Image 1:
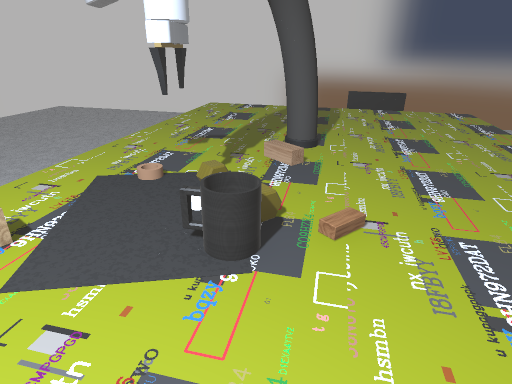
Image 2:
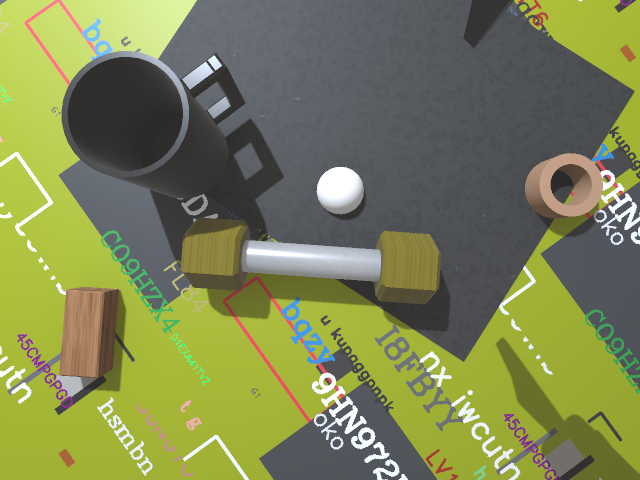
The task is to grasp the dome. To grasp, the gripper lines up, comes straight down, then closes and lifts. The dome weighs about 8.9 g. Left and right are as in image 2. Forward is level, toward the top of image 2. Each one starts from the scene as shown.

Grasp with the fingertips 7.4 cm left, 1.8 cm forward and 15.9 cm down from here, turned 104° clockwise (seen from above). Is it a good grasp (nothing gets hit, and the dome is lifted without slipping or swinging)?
No.

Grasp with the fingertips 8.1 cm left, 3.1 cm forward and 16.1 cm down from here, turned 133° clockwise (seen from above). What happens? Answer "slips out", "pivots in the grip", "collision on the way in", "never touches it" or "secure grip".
never touches it

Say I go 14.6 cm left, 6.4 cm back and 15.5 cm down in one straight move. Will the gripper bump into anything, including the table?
Yes
